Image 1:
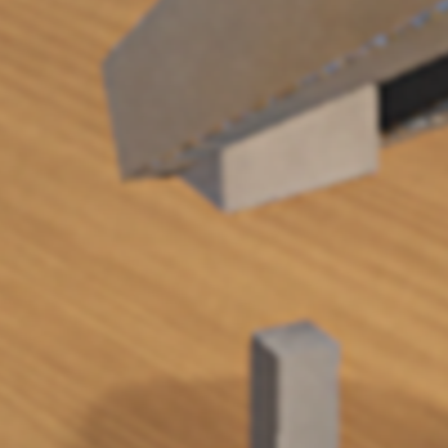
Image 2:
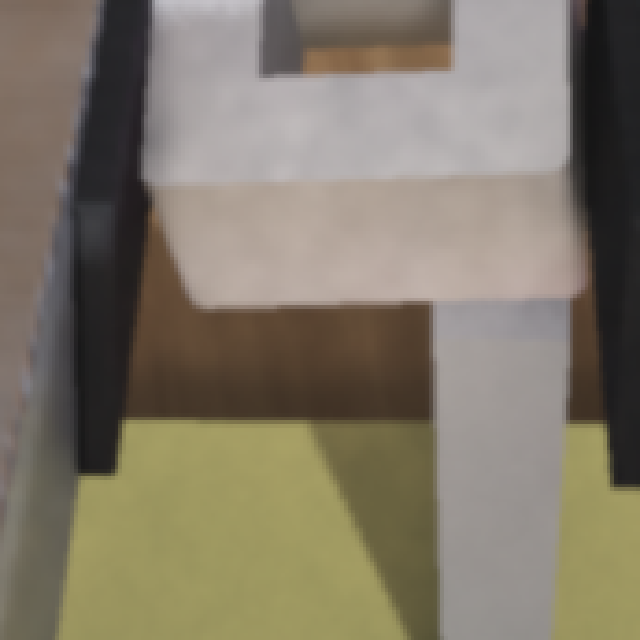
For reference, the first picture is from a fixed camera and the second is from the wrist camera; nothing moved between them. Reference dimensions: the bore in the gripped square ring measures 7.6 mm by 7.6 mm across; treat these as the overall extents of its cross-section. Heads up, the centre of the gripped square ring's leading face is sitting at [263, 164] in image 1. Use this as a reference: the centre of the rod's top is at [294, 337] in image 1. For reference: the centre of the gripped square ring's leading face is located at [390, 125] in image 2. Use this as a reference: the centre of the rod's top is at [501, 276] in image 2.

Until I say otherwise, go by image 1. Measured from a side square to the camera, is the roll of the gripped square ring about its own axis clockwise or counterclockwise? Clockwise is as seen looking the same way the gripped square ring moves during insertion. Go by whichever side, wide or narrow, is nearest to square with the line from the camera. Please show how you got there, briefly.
Across its bottom, its midline runs from [184, 186] to [340, 143]
Square to the camera, that would run from [176, 171] to [350, 157]
So it's rolled about 26° counterclockwise
Final answer: Counterclockwise
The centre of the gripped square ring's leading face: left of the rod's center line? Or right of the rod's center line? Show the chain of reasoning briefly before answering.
Bottom at [263, 164], rod at [294, 337]
Gap along the axis ≈ 19.4 mm
Pushed straight on, it lands at [259, 355]
Its miss has a component of 34.5 px left
Scale that way ≈ 10.3 px/mm
Offset = 34.5 / 10.3 = 3.3 mm
Final answer: Left
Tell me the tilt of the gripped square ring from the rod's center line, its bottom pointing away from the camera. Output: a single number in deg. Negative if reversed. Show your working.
If it were straight, the gripped square ring would be seen about 69° from end-on
It's seen about 67° from end-on
Its top leans 69 - 67 = 2° towards the camera, so its bottom points away from the camera
Final answer: +2
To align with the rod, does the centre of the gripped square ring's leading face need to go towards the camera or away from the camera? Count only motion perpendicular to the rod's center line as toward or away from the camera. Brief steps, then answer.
Image 1: bottom at [263, 164], rod at [294, 337]
Image 2: bottom at [390, 125], rod at [501, 276]
Let g be the gap along the axis, d the offset away from image 1's camera, and s the offset to the right in image 1
s ≈ -3.4 mm
In image 1 it looks 16.0 mm out along the axis: 0.91 g + 0.41 d = 16.0
In image 2 it looks 6.3 mm out along the axis: 0.42 g + 0.81 d - 0.41 s = 6.3
Solving: g = 19.4 mm, d = -4.0 mm
Final answer: Away
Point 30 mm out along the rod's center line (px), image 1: [301, 44]
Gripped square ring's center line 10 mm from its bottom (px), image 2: [362, 10]
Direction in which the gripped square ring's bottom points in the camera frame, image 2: [0.11, 0.50, 0.86]
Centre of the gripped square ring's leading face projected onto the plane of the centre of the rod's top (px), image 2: [399, 315]
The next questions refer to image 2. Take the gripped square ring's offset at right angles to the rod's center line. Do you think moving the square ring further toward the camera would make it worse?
Yes
